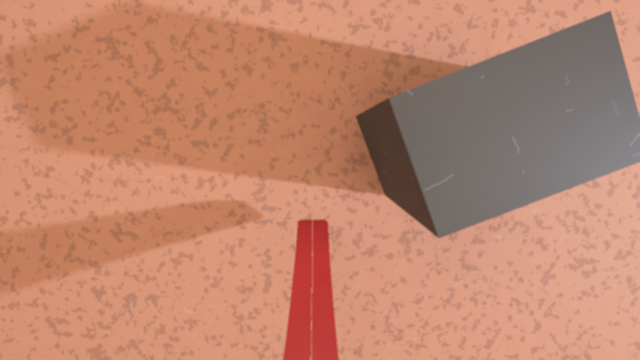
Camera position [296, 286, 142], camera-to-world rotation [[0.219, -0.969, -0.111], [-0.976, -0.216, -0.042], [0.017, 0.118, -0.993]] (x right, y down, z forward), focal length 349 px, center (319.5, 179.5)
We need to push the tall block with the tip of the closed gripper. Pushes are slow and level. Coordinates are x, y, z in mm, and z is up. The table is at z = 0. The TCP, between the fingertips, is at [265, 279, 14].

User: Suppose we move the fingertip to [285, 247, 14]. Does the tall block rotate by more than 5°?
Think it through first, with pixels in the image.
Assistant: The push goes from [312, 225] to [408, 192].
In the image, it goes mostly right.
The center of mass is at [462, 131]. Projected to the push's height, it's at [442, 132].
The push's line passes below the center of mass.
Pushing right, below the center of mass, turns it counterclockwise.
Answer: Yes
